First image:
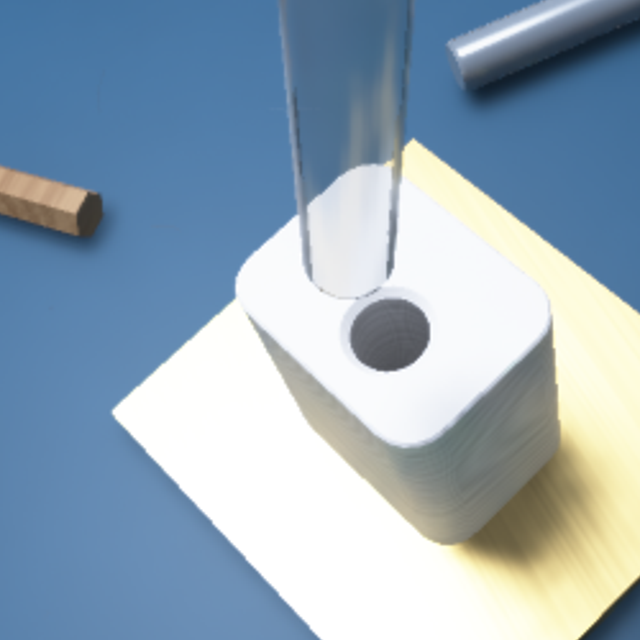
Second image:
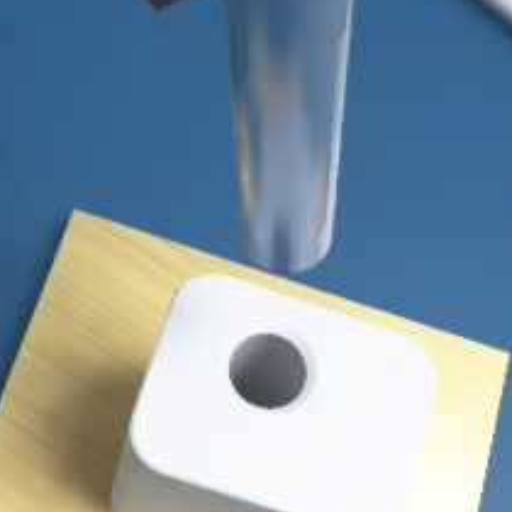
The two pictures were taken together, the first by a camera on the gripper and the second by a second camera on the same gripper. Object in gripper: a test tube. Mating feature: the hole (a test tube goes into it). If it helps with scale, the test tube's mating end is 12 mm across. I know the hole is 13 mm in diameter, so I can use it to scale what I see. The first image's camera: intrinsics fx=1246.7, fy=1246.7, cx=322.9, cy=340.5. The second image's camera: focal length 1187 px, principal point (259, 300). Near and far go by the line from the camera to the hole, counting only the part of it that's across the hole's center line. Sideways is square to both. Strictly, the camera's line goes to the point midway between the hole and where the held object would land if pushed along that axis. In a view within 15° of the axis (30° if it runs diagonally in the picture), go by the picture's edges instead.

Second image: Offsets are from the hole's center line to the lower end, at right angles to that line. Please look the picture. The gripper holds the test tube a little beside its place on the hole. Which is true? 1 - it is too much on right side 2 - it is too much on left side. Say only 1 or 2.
2
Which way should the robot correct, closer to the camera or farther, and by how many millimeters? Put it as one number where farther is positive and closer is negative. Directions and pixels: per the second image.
-4 mm
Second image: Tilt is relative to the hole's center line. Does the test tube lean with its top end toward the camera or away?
toward
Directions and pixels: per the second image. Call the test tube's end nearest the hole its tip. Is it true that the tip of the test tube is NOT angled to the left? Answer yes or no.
yes
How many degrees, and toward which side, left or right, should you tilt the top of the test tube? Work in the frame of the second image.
10 degrees, right
